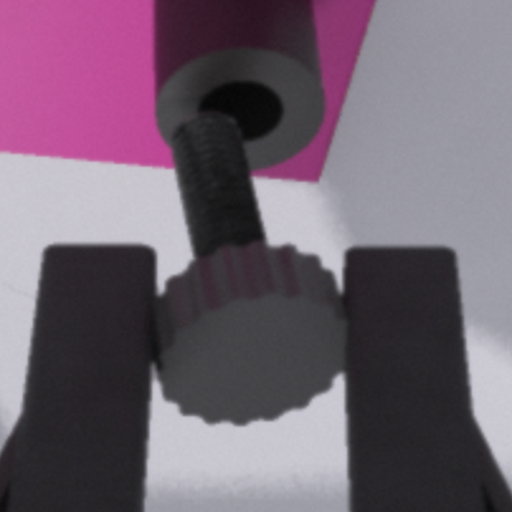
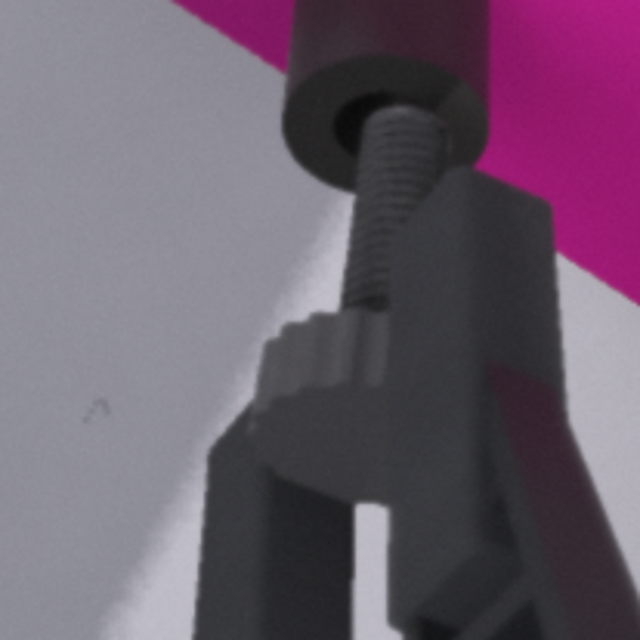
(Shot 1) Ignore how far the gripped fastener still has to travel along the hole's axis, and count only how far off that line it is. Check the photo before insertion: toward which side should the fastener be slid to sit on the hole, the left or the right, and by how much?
The right, 3.1 mm

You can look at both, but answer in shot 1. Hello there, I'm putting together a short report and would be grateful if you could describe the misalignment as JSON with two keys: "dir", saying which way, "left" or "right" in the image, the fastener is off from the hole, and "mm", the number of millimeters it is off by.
{"dir": "left", "mm": 3.1}

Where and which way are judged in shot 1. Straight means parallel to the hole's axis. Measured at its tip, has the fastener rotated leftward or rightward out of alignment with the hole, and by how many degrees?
Leftward, 7°
